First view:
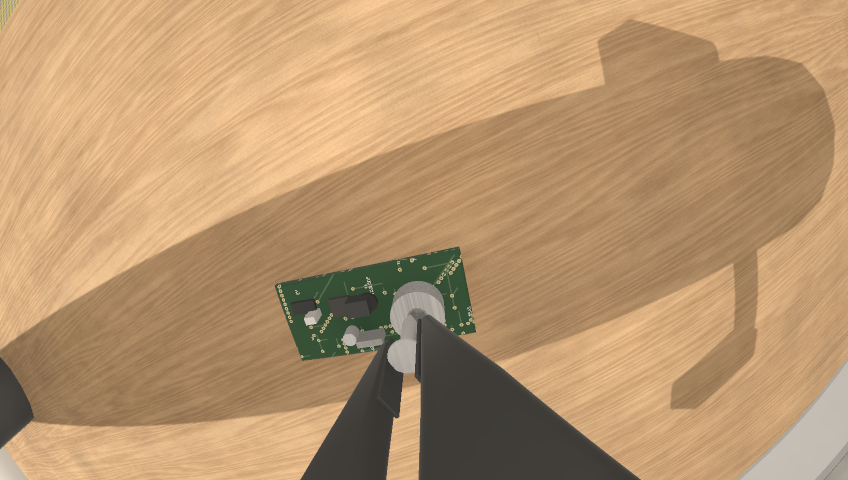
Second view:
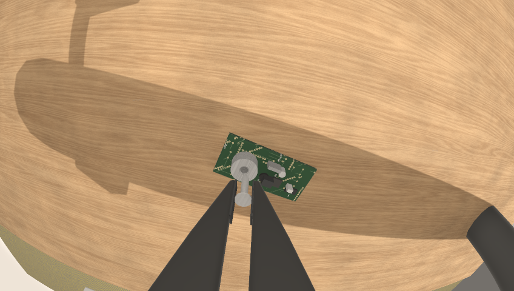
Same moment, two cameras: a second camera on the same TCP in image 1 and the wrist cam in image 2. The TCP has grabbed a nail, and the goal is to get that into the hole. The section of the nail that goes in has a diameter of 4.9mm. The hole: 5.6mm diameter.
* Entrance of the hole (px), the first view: (417, 317)
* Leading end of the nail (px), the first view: (410, 315)
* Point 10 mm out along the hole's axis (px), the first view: (416, 330)
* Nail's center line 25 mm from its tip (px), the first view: (407, 349)
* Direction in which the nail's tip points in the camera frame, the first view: [0.00, -0.19, 0.98]
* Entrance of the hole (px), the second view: (244, 170)
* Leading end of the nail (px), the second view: (246, 173)
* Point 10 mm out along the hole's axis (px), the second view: (243, 178)
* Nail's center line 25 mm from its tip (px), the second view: (243, 195)
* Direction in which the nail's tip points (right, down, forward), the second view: [0.02, -0.45, 0.89]
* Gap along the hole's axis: 0.2 mm
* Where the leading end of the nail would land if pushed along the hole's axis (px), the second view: (246, 173)
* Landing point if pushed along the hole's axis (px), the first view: (410, 315)

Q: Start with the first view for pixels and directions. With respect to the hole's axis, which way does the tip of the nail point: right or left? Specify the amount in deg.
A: 0 degrees

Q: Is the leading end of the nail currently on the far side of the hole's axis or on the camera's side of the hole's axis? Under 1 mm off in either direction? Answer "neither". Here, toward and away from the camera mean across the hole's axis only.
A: neither

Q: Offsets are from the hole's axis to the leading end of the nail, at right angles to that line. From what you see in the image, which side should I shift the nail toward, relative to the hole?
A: The right

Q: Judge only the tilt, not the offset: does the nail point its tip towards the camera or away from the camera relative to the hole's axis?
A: Away

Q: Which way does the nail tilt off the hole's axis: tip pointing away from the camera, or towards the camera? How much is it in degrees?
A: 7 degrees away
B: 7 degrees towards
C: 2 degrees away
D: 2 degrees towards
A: C

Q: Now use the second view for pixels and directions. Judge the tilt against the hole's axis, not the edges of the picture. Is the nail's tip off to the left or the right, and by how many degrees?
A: The right, 2°

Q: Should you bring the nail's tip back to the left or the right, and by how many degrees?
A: The left, 2°
